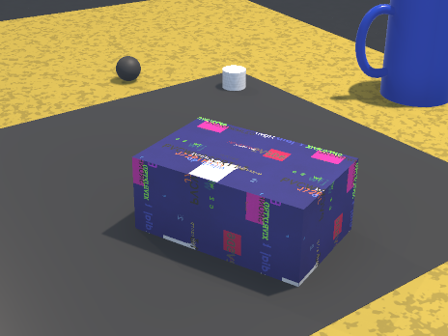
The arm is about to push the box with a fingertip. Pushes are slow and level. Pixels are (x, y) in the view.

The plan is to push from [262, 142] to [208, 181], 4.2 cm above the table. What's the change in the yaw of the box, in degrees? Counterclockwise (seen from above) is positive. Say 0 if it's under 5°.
39

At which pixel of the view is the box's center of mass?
[244, 193]

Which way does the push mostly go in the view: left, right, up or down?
left
